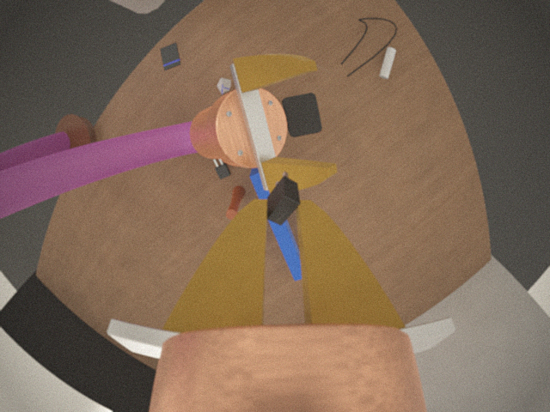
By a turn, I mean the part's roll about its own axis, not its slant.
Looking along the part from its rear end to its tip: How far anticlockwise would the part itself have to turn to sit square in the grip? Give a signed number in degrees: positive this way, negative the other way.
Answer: 31
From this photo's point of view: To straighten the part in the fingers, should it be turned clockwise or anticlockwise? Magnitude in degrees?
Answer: Anticlockwise, 31°
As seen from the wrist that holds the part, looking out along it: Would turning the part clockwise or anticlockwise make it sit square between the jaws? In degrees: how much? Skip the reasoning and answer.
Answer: Anticlockwise, 31°
